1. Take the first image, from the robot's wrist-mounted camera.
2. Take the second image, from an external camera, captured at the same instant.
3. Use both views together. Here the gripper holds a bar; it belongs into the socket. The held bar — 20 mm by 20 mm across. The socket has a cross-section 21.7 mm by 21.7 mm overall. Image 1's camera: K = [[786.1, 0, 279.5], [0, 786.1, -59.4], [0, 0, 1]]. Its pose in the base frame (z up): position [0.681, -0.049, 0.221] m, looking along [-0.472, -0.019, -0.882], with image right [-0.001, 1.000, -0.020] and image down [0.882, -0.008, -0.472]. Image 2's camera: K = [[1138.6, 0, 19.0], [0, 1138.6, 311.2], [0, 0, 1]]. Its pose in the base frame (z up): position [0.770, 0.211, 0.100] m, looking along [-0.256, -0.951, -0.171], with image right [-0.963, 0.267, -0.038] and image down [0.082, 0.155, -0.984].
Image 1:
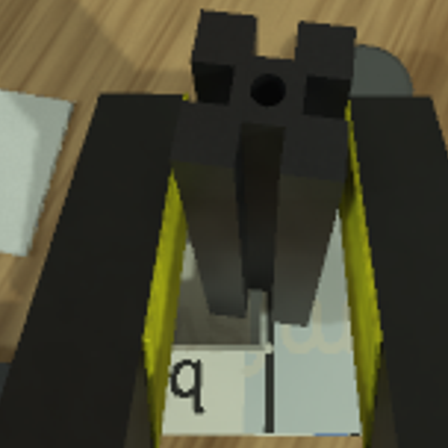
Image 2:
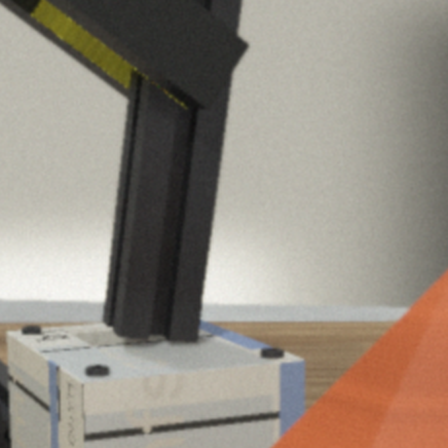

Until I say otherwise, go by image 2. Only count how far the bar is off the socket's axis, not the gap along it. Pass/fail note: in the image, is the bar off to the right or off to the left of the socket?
Off to the right
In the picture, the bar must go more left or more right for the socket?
More left
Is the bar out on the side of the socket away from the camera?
No
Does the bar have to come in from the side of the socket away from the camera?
No
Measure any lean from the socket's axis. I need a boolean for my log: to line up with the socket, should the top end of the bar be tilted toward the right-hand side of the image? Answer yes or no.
no
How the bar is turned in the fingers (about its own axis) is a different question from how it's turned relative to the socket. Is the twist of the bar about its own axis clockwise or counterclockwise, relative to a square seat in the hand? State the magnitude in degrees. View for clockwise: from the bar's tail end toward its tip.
7° clockwise
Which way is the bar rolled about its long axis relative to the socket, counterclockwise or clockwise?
Clockwise
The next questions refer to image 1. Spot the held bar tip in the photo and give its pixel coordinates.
[265, 268]
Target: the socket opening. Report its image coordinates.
[210, 286]
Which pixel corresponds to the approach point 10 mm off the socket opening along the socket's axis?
[205, 282]
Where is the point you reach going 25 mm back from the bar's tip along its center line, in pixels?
[265, 235]
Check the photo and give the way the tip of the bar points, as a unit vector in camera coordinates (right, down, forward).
[-0.02, 0.58, 0.81]
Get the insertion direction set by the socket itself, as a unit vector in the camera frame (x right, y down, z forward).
[0.02, 0.47, 0.88]
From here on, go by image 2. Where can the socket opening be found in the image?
[120, 334]
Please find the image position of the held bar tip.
[148, 332]
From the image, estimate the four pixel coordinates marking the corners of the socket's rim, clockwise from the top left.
[68, 330], [143, 323], [174, 337], [95, 345]
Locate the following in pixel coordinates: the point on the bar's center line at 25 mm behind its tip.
[160, 235]
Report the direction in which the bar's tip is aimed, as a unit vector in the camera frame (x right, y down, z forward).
[-0.10, 0.98, 0.17]
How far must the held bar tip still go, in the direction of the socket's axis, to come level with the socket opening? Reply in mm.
2.3 mm
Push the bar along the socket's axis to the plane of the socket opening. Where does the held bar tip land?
[148, 340]
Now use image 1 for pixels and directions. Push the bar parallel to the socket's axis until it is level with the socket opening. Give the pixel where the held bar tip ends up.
[265, 269]
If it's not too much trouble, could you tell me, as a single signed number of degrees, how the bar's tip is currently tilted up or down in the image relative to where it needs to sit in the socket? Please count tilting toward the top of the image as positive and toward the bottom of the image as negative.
-8°
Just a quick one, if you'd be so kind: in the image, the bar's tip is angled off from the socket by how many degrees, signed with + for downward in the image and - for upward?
+8°
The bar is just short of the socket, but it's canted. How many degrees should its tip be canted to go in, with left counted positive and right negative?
-2°
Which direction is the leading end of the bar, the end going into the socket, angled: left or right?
left
